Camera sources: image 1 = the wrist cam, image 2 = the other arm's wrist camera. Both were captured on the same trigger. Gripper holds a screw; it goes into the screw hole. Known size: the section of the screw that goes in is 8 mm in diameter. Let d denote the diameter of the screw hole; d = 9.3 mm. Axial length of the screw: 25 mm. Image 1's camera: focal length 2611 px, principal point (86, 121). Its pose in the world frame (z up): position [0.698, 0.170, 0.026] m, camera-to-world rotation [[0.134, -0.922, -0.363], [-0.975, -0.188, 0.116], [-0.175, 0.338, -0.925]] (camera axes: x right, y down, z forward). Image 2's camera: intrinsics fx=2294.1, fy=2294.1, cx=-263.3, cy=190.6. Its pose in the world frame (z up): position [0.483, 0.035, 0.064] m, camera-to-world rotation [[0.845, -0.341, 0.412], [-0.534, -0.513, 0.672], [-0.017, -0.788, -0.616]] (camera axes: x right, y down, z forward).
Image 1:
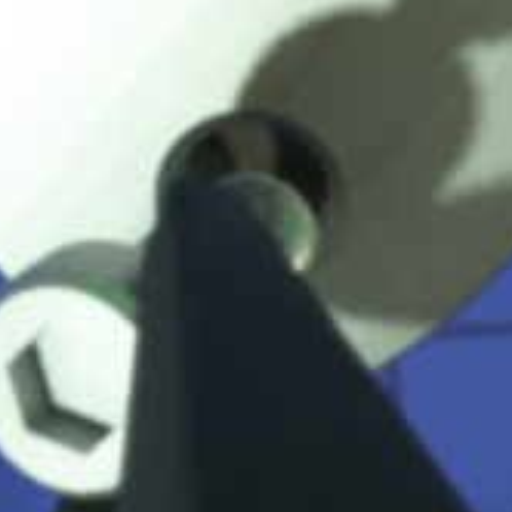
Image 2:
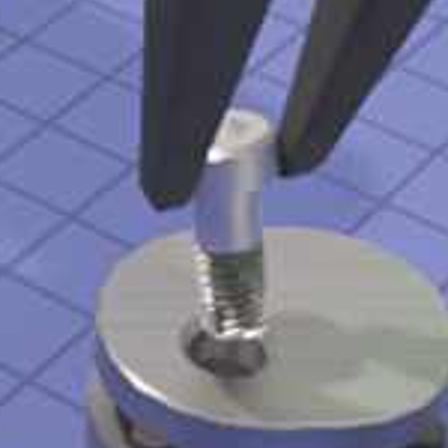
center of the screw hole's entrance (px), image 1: (249, 202)
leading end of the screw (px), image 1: (258, 234)
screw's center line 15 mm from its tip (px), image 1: (150, 322)
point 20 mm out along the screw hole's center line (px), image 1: (205, 342)
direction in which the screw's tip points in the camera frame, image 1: [0.44, -0.27, 0.86]
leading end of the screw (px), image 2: (236, 324)
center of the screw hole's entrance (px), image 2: (228, 344)
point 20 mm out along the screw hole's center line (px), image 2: (248, 212)
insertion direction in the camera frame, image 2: [0.02, 0.79, 0.62]
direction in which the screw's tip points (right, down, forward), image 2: [0.17, 0.90, 0.40]
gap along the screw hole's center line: 4.0 mm
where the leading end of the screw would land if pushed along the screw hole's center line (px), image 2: (232, 349)
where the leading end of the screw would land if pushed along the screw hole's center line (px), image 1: (265, 209)
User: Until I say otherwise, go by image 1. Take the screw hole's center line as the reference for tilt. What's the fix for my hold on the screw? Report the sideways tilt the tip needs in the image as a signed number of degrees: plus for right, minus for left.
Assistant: -16°
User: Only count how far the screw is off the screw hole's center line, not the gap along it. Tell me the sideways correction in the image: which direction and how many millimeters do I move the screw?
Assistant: Left, 1.0 mm
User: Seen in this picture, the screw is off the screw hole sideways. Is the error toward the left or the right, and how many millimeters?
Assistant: Toward the right, 1.0 mm
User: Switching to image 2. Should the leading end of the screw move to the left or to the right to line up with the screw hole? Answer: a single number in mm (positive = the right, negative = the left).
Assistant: -0.6
